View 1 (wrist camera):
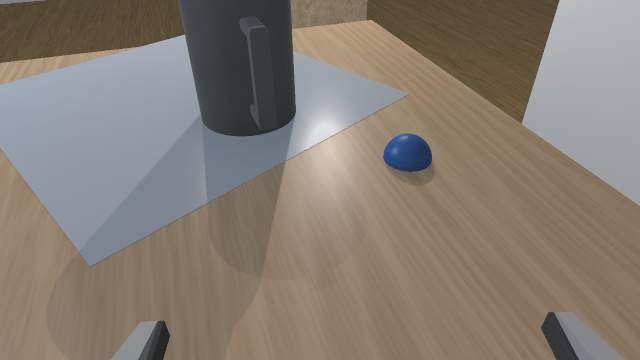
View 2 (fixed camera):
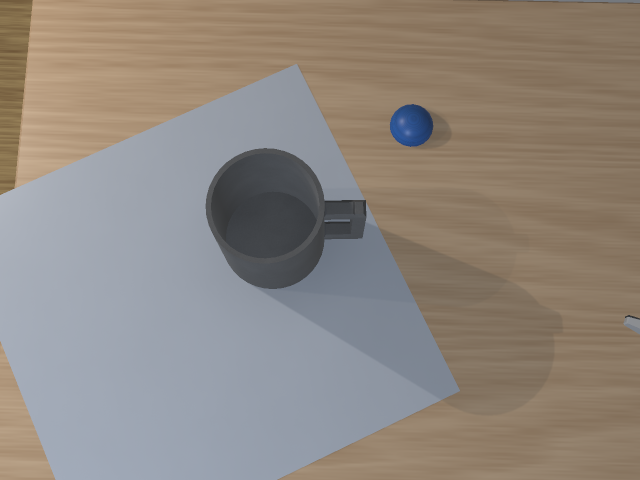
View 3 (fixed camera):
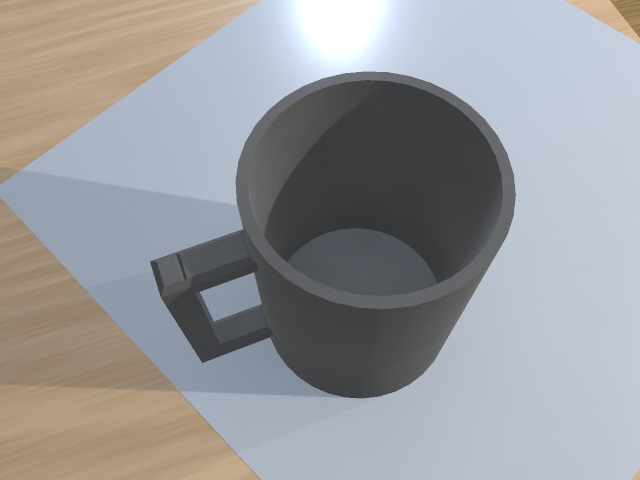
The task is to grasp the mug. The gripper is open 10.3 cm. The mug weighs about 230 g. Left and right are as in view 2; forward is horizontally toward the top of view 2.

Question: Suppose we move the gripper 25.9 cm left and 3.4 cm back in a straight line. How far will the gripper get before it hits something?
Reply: About 21.0 cm
